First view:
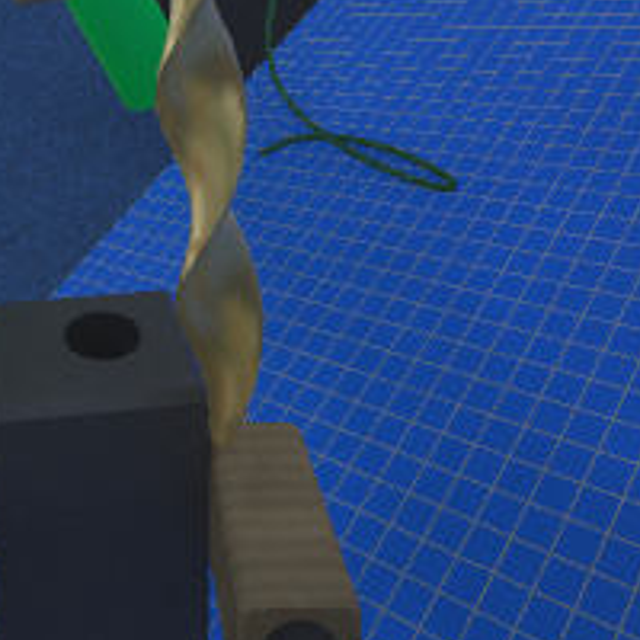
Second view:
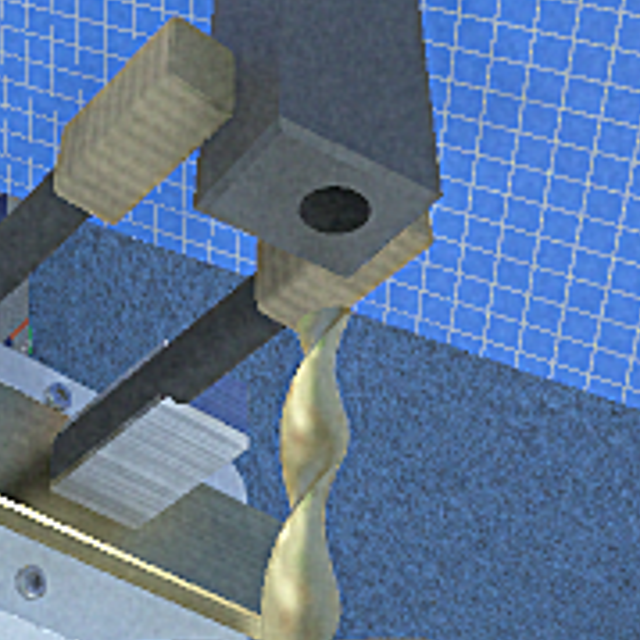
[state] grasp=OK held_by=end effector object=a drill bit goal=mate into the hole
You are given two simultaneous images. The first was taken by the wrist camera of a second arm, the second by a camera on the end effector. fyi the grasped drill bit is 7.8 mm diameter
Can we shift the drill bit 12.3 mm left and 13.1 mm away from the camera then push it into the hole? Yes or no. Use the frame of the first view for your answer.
No. Swing the drill bit's tail end 5.4° right, pivoting on its leading end. Then make that move, and guide it straight in.
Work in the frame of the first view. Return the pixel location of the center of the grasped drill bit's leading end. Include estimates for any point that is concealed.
(228, 414)
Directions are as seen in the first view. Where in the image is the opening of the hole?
(102, 335)
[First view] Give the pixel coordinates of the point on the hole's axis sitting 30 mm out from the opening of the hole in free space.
(100, 64)
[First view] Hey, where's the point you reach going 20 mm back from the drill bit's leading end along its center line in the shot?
(210, 215)
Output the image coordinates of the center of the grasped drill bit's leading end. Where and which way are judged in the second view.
(324, 318)
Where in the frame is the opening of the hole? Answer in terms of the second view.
(334, 210)
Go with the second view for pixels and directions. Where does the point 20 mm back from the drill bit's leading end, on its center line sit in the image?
(312, 464)
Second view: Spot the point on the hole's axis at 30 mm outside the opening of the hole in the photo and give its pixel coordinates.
(340, 455)
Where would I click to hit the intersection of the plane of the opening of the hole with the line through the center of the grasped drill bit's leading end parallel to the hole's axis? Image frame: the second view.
(324, 307)
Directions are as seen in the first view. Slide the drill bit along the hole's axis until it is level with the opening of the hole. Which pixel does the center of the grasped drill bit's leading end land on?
(228, 430)
